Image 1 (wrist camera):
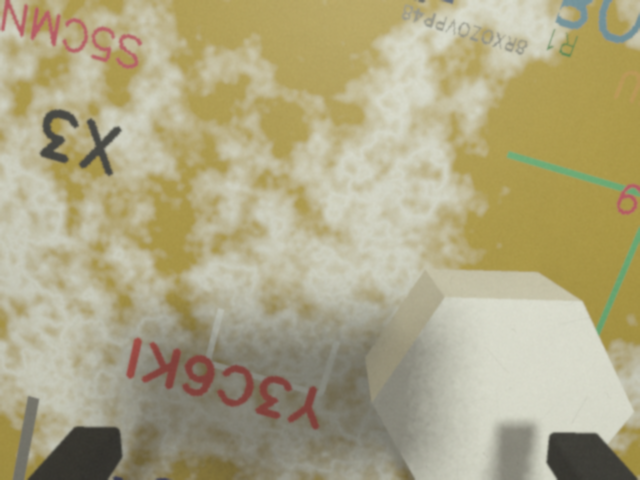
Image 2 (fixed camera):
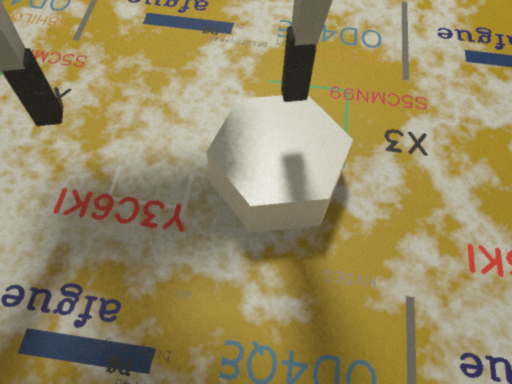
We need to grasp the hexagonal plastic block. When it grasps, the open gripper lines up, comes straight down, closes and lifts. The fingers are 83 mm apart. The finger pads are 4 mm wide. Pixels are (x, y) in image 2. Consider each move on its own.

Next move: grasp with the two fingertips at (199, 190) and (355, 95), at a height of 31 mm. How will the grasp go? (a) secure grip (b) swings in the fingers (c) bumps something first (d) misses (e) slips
d

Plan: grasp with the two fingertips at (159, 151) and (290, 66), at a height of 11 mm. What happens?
The fingers miss it, and close on air.

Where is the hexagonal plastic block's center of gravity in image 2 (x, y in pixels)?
(278, 162)

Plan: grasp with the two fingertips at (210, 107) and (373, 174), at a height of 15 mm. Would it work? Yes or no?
Yes

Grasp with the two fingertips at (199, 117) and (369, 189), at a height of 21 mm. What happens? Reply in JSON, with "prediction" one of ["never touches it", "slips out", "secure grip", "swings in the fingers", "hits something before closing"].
{"prediction": "secure grip"}

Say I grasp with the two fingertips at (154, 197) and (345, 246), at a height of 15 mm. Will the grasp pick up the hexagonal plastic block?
No

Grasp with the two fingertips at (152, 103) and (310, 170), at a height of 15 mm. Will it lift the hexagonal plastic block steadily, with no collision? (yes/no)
no

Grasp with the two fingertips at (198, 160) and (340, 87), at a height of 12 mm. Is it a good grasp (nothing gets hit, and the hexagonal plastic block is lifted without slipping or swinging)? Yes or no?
No

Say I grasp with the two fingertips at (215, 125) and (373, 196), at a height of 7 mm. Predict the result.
It's held firmly, and lifts cleanly.

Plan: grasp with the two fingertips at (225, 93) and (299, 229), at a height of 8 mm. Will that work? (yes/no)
yes

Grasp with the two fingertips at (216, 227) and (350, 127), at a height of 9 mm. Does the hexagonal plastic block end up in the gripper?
Yes

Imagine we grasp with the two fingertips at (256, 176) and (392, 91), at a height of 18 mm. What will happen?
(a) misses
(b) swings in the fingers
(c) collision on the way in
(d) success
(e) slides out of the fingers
c

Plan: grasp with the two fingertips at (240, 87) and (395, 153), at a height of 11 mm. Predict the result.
A finger catches its edge, and pushes it aside.
